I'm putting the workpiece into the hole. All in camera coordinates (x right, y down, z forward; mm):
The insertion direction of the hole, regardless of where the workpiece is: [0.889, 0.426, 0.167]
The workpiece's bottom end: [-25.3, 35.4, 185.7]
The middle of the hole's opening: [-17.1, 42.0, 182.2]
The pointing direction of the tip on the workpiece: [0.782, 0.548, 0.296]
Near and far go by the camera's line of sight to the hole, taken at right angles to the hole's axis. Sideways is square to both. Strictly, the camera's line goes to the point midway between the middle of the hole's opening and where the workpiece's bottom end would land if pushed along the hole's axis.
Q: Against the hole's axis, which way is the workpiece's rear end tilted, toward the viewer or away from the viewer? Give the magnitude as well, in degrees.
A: 10° toward
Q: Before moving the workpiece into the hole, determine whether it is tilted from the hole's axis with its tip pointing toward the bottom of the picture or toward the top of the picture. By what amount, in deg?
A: 7° down
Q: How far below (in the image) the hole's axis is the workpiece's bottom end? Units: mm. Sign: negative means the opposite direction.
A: -4
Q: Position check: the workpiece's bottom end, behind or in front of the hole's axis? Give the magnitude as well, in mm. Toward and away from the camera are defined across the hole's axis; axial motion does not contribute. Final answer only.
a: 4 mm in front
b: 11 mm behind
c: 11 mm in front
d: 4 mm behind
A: d
